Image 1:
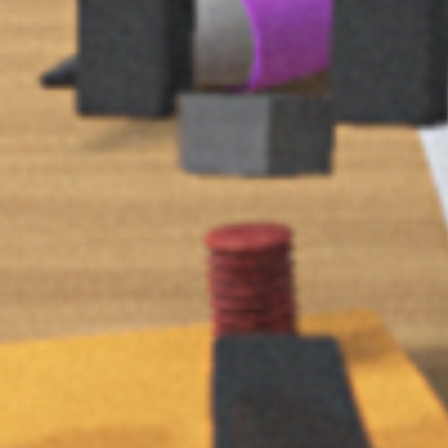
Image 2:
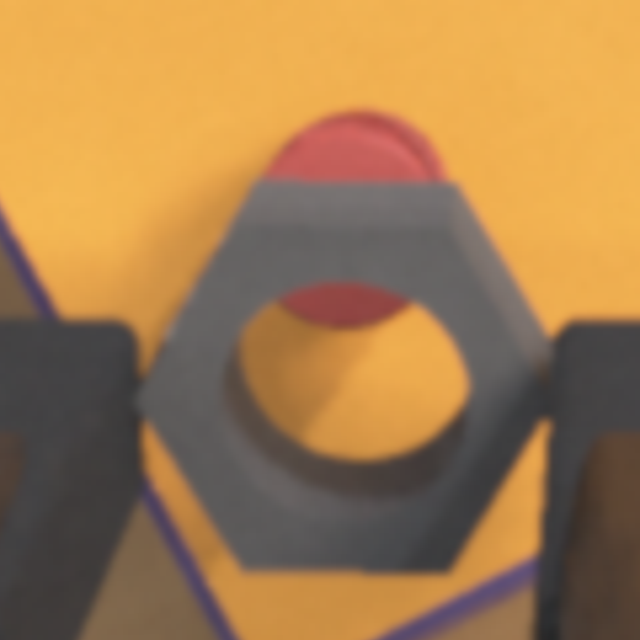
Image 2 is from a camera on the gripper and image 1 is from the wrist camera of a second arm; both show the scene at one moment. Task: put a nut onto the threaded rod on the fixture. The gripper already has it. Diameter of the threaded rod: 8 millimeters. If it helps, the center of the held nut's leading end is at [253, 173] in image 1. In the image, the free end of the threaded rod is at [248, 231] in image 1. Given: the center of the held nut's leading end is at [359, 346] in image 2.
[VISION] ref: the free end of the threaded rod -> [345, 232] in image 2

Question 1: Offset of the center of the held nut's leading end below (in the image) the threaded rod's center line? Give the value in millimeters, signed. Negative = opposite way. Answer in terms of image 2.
3.8

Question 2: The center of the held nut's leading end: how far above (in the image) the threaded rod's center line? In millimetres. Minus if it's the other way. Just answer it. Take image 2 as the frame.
-3.8

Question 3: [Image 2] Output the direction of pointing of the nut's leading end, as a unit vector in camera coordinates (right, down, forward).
[0.00, -0.24, 0.97]

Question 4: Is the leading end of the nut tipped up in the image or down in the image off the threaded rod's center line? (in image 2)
Up

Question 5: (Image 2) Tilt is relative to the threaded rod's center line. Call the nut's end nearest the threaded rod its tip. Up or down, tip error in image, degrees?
Up 9°

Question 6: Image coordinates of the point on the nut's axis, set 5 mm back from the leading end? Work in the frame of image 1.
[254, 115]

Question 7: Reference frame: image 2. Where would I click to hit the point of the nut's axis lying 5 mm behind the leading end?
[348, 386]

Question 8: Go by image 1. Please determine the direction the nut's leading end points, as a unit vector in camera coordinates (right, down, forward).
[-0.02, 0.99, 0.12]

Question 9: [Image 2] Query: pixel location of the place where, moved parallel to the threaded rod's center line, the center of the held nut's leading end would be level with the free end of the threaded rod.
[364, 331]

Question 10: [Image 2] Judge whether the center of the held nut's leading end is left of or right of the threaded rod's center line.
Right

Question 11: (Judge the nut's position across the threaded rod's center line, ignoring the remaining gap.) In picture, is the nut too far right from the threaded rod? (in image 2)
Yes

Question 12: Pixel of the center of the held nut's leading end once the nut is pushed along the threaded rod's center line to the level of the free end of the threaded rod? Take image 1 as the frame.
[257, 221]

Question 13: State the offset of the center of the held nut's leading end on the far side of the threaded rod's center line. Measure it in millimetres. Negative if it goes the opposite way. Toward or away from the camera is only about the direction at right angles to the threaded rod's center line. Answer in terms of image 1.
3.8
